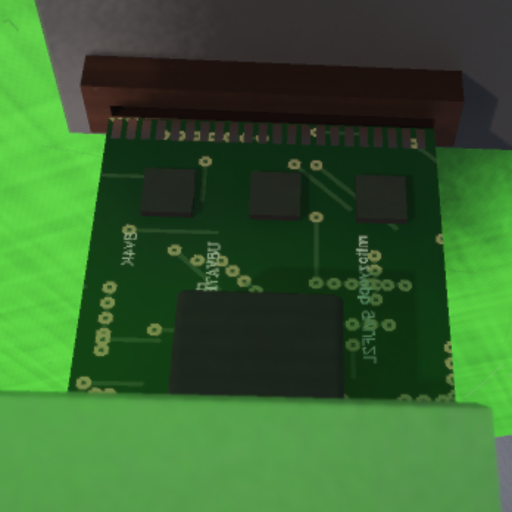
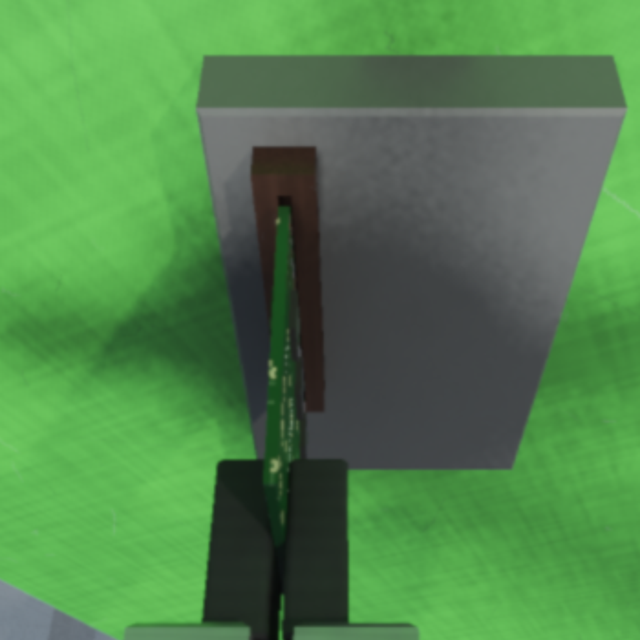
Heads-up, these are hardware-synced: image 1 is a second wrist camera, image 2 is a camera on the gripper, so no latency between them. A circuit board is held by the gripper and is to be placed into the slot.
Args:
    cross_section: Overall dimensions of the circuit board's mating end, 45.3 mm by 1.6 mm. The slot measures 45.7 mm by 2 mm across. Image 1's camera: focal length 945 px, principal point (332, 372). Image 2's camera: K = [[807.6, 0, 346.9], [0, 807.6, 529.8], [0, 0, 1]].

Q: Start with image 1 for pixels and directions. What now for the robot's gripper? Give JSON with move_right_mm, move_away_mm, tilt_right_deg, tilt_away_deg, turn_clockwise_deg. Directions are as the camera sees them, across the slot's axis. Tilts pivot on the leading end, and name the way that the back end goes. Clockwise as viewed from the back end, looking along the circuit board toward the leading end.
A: {"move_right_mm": 0.1, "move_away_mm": 0.0, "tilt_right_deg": 0, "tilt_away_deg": 0, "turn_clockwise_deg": 0}
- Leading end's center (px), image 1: (272, 126)
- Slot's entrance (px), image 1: (274, 117)
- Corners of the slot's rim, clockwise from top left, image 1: (109, 105), (435, 118), (433, 128), (111, 116)
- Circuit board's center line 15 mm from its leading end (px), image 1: (270, 210)
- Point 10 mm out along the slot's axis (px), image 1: (271, 171)
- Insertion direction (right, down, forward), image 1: [0.00, -0.87, 0.49]
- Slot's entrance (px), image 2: (293, 313)
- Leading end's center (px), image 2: (293, 320)
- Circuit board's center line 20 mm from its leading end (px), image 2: (289, 418)
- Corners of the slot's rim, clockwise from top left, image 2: (277, 196), (291, 196), (305, 400), (295, 400)
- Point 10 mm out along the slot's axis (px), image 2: (291, 360)
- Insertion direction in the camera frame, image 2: [0.00, -0.87, 0.49]
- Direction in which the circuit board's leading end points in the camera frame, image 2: [0.00, -0.87, 0.49]
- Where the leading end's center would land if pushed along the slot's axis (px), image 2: (293, 313)
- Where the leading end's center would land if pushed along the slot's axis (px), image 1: (273, 117)
